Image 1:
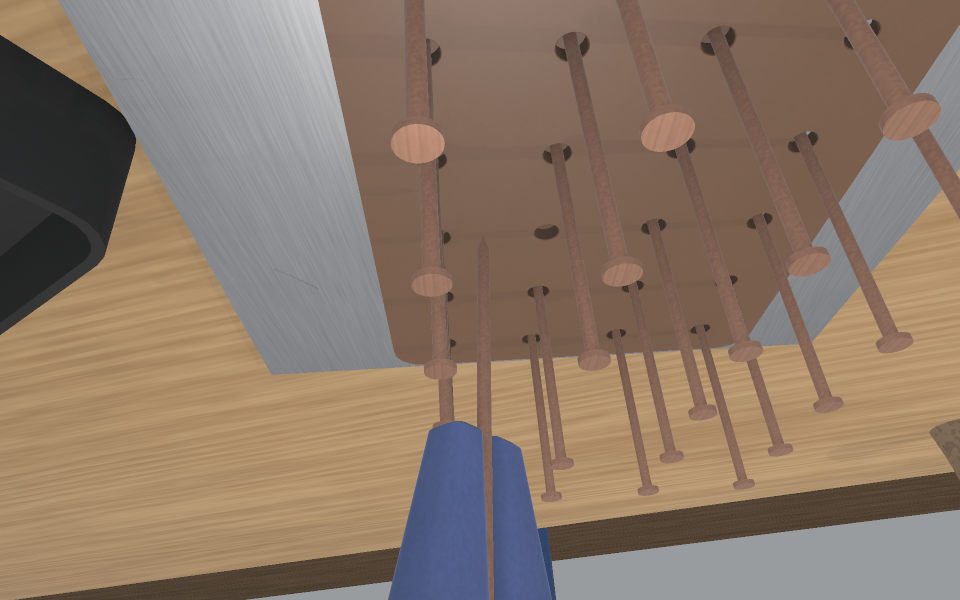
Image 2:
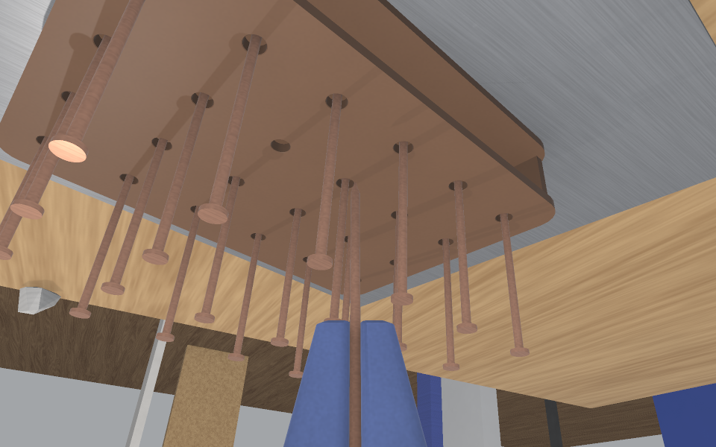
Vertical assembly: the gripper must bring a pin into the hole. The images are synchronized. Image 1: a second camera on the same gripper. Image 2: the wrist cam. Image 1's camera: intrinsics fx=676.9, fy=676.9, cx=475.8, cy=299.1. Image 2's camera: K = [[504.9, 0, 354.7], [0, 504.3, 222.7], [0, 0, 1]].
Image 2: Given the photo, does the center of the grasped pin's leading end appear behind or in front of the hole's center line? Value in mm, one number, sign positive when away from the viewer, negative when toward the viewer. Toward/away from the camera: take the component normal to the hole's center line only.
-3.6
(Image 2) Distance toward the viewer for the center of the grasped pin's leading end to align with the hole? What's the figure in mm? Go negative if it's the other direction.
-3.6
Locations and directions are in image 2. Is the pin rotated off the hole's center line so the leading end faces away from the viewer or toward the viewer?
Away
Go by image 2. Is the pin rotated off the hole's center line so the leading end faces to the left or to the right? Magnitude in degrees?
Left, 3°
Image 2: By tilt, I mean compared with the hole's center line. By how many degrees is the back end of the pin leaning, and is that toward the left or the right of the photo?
3°, toward the right.
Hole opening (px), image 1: (546, 232)
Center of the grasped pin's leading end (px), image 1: (483, 235)
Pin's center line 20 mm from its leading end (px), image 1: (483, 329)
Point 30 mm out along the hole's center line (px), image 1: (566, 359)
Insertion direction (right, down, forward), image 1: [-0.06, -0.84, 0.54]
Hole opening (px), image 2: (280, 146)
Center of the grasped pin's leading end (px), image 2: (355, 182)
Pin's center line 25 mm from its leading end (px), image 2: (355, 271)
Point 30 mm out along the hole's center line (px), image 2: (263, 245)
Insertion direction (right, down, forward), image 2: [0.06, -0.85, 0.53]
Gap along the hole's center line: 11.2 mm
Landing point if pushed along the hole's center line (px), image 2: (357, 147)
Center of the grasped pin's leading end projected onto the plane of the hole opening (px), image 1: (478, 189)
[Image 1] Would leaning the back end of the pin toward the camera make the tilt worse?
Yes
